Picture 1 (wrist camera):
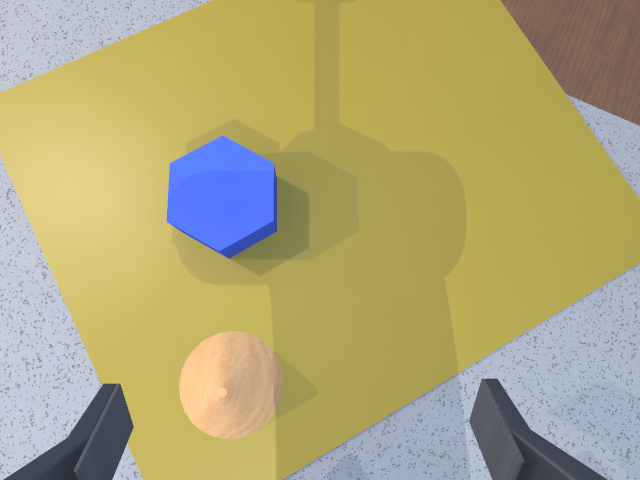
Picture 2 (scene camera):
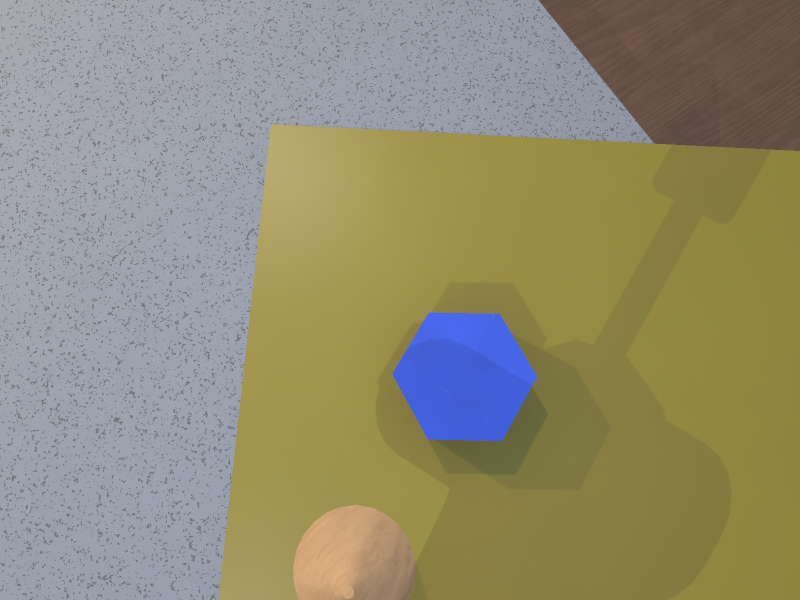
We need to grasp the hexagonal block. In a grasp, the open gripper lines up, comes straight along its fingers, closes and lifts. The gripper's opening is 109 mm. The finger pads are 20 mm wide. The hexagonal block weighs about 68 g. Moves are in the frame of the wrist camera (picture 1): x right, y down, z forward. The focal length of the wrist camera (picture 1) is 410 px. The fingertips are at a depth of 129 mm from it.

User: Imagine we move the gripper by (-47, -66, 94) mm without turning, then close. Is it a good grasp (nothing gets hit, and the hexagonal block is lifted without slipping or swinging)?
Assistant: Yes

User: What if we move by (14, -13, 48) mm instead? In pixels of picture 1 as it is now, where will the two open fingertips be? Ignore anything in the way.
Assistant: (212, 330) and (464, 328)

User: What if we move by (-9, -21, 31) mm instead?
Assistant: (143, 317) and (423, 316)

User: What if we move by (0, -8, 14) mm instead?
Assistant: (147, 366) and (459, 363)

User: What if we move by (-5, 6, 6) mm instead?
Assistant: (121, 416) and (452, 410)

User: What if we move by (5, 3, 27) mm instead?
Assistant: (174, 384) and (460, 380)
